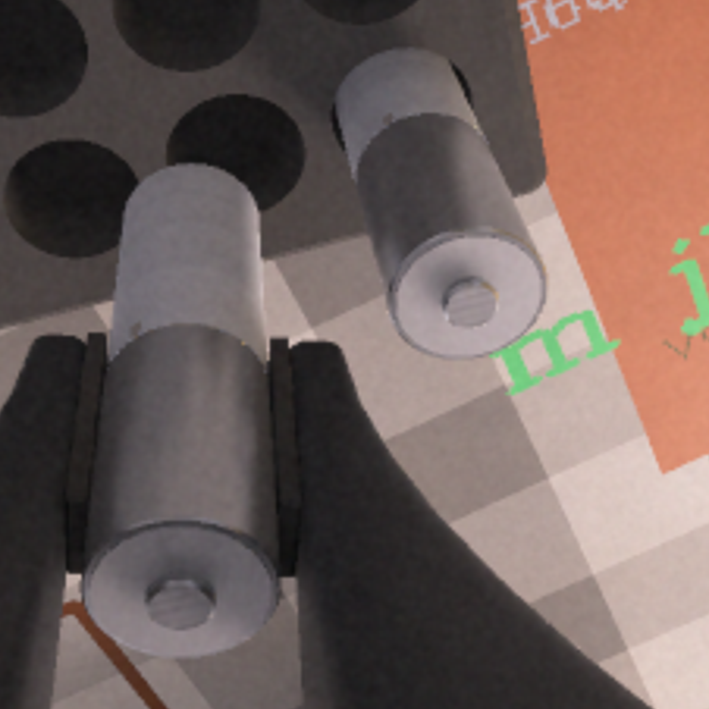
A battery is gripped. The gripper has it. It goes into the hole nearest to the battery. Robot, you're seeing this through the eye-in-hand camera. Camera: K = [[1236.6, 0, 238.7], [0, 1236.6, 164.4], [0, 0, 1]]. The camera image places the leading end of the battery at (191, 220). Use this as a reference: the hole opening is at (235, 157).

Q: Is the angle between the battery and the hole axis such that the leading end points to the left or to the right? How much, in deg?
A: right, 2 degrees
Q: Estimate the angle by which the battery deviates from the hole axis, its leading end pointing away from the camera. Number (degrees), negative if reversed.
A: 0
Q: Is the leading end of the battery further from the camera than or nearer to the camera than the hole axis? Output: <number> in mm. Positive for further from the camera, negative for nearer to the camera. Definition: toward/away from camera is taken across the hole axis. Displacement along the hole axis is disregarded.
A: +0.3
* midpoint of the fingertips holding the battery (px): (187, 368)
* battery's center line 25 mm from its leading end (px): (187, 370)
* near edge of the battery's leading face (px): (187, 162)
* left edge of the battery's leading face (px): (124, 223)
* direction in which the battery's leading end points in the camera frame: [-0.02, -0.49, 0.87]
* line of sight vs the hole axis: 29 degrees
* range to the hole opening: 14.2 cm
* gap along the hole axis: 12.9 mm
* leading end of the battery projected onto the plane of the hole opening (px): (190, 162)
